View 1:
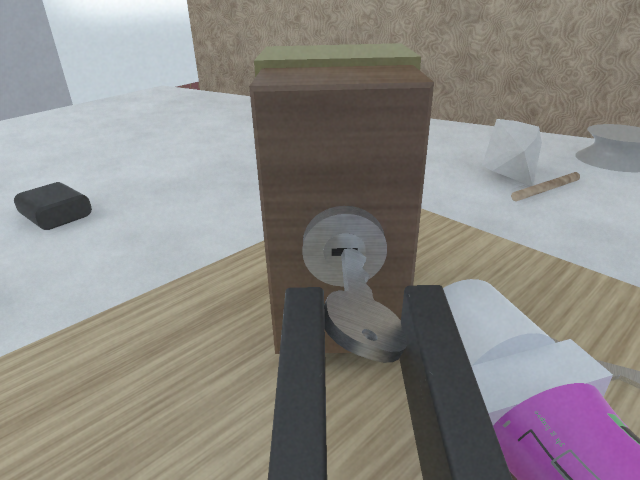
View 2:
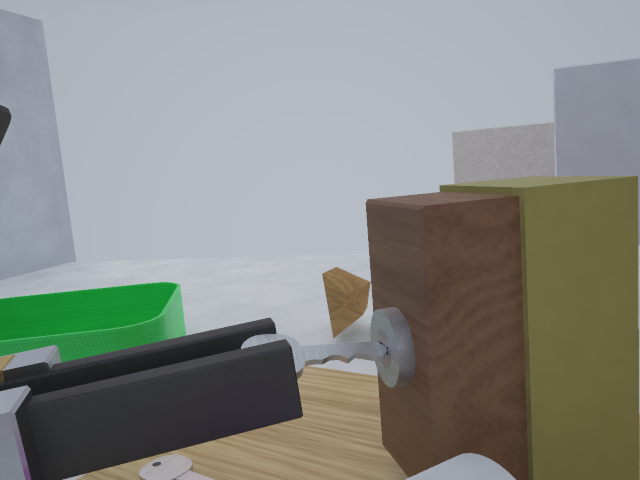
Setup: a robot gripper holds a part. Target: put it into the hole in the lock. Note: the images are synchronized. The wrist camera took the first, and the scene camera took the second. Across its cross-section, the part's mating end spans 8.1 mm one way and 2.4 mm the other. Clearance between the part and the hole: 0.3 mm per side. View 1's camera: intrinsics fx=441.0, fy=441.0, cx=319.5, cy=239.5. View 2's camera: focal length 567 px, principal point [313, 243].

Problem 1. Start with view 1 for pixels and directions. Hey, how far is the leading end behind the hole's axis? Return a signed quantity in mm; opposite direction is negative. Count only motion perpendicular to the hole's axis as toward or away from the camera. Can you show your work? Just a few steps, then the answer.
View 1: leading end at [353, 252], hole at [344, 251]
View 2: leading end at [385, 350], hole at [383, 348]
Let g be the gap along the axis, d the offset away from view 1's camera, and s the offset to the right in view 1
s ≈ 2.8 mm
In view 1 it looks 0.5 mm out along the axis: 0.52 g + 0.85 d - 0.02 s = 0.5
In view 2 it looks -0.6 mm out along the axis: 0.95 g + 0.07 d - 0.31 s = -0.6
Solving: g = 0.2 mm, d = 0.5 mm
Answer: 0.5
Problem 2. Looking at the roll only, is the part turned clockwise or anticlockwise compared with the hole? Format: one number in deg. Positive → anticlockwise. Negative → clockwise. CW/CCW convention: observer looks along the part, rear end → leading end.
-24
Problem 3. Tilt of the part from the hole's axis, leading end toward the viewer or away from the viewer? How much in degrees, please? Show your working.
If it were straight, the part would be seen about 32° from end-on
It's seen about 26° from end-on
Its rear end leans 32 - 26 = 6° toward the viewer, so its leading end points away from the viewer
Answer: away, 6 degrees
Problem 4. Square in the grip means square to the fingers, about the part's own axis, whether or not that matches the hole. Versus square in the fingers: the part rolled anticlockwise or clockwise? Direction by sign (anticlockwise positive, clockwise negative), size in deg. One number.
-24
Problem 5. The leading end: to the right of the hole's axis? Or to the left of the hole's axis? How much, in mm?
right, 2.8 mm
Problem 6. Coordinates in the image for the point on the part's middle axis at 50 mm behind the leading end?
[367, 347]
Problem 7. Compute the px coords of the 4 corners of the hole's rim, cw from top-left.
[331, 248], [357, 247], [357, 255], [331, 255]
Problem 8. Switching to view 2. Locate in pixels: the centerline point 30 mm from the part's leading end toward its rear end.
[303, 356]
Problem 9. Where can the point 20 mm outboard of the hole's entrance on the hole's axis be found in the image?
[330, 356]
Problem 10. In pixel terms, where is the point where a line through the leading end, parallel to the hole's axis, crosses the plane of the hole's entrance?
[386, 350]
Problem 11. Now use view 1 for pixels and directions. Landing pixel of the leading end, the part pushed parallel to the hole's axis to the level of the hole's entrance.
[353, 252]
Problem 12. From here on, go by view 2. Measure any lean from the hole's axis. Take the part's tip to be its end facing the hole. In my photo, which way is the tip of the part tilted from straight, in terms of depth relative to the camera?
Away from the camera
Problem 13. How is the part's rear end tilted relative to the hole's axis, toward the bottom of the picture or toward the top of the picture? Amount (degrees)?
up, 5 degrees
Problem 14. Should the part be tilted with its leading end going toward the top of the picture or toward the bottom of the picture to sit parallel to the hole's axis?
up
